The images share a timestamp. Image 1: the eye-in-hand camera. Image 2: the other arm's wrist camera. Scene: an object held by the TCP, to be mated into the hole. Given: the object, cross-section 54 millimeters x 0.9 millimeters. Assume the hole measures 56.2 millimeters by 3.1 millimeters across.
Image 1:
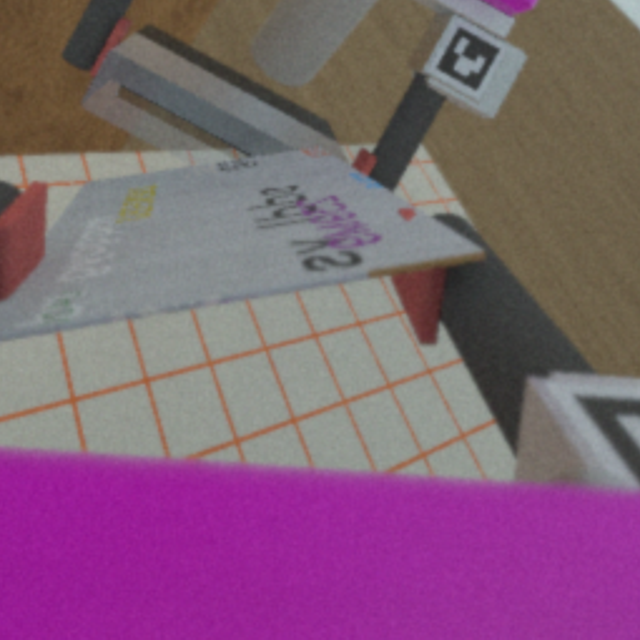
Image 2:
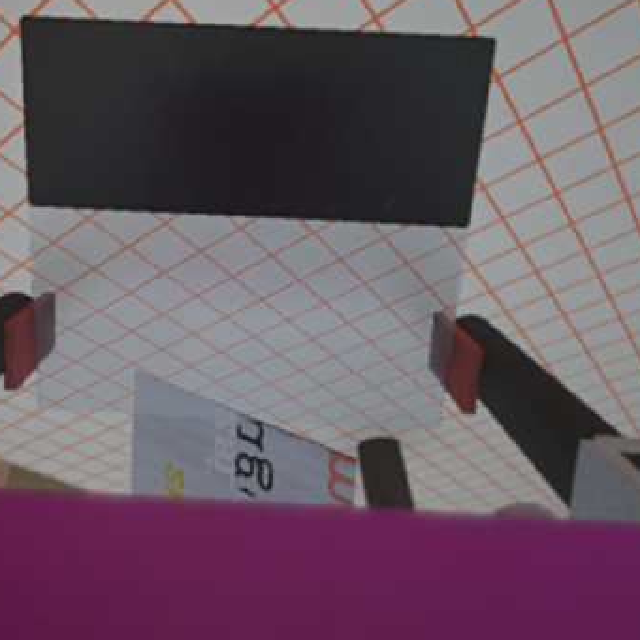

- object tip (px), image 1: (205, 165)
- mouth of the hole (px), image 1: (222, 146)
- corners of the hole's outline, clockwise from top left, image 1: (121, 84), (327, 195), (321, 206), (115, 95)
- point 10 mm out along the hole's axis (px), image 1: (221, 158)
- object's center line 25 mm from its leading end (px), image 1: (210, 186)
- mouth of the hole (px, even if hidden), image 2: (239, 391)
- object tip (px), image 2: (228, 407)
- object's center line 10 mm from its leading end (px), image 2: (226, 457)
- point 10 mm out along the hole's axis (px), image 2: (237, 438)
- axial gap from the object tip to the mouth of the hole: 6.5 mm
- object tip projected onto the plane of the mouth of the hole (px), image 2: (229, 377)
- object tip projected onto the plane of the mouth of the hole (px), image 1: (206, 157)
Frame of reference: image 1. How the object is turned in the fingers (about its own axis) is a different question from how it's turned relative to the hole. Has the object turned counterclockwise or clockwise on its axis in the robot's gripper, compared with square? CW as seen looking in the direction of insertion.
counterclockwise
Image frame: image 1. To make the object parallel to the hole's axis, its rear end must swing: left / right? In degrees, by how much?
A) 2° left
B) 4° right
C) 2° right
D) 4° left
D
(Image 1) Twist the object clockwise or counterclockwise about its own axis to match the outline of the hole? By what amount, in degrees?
36° clockwise
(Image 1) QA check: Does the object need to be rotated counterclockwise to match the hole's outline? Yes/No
No
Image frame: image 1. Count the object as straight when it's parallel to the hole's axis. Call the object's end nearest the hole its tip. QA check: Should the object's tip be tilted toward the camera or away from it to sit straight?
The tip should be tilted 9° toward the camera.
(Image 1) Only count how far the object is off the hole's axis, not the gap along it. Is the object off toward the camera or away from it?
away
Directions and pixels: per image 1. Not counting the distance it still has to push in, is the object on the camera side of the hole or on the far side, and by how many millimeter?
On the far side, 3.2 mm.
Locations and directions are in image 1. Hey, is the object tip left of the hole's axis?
yes
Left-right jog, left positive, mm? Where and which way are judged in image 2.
-1.9 mm
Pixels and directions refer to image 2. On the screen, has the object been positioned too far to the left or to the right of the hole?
It has been positioned too far to the left.
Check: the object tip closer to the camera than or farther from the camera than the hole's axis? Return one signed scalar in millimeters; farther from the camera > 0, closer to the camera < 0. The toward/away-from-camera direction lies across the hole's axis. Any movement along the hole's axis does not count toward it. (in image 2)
4.2
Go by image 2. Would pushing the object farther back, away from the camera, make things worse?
Yes
